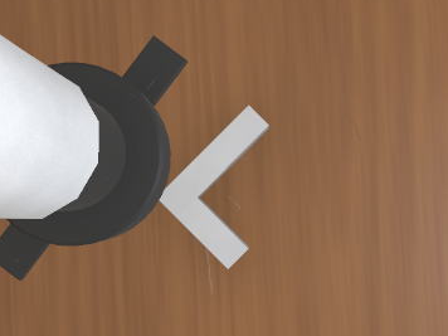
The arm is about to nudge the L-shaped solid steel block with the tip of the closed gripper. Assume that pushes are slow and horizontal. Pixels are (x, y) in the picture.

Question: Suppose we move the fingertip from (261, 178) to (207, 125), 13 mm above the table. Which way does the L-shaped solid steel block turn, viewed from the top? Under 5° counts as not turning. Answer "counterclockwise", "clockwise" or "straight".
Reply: counterclockwise
